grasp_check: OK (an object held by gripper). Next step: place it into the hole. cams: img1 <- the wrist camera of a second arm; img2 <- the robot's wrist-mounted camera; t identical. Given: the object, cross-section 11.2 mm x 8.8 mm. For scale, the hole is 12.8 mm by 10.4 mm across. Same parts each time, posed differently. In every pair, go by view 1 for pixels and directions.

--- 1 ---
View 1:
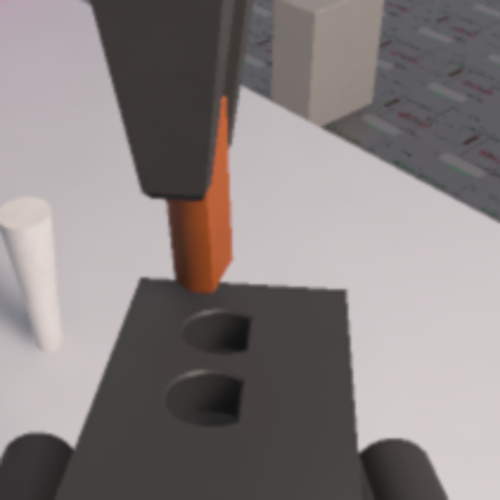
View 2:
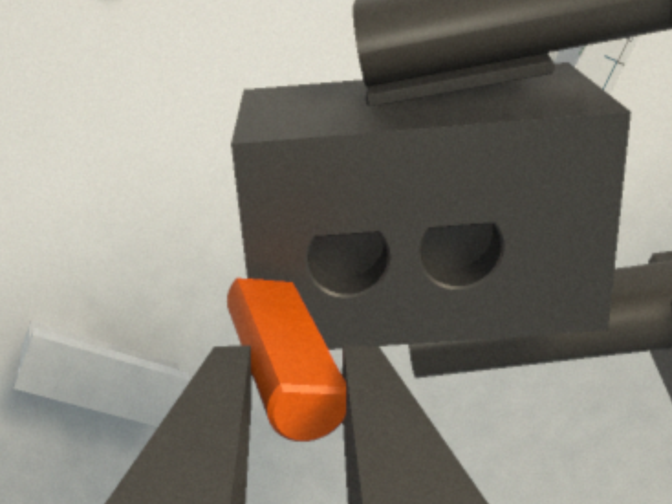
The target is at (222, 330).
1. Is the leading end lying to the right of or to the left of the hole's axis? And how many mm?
3 mm left
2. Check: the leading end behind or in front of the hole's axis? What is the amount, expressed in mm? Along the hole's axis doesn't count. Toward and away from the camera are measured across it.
15 mm behind
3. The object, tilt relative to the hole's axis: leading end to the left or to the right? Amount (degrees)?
3 degrees right
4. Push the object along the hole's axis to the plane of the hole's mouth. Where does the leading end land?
(206, 286)

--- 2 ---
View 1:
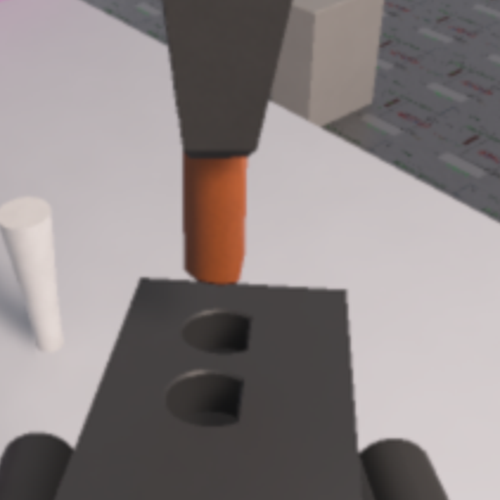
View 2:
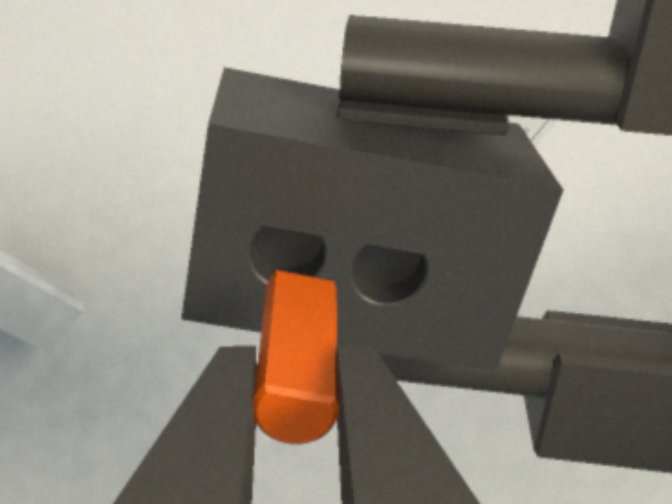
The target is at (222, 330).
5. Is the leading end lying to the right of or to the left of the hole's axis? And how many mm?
0 mm
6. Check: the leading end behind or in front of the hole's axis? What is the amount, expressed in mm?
2 mm in front
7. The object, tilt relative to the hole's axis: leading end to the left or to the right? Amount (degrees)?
1 degree right
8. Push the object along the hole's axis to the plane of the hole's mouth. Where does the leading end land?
(219, 338)

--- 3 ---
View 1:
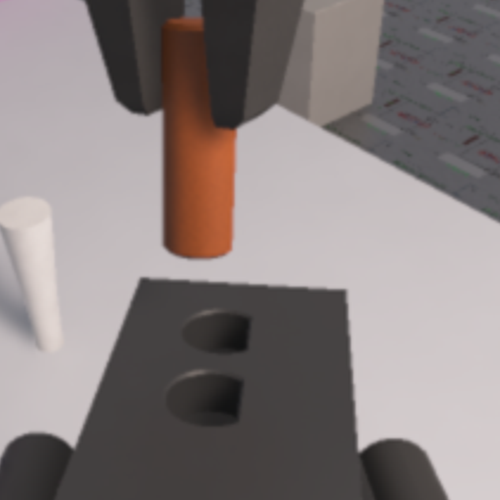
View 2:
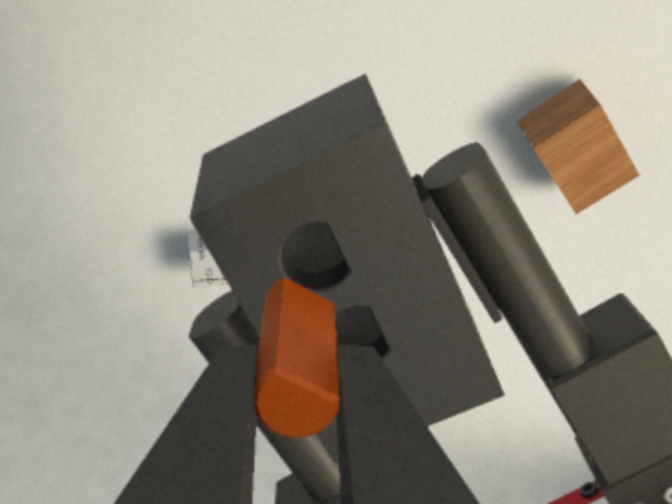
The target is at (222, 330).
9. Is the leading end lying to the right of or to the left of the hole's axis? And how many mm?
4 mm left
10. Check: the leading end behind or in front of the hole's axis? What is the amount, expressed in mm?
0 mm
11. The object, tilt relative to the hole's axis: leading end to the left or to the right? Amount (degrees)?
1 degree left
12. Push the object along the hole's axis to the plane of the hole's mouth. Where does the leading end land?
(198, 329)
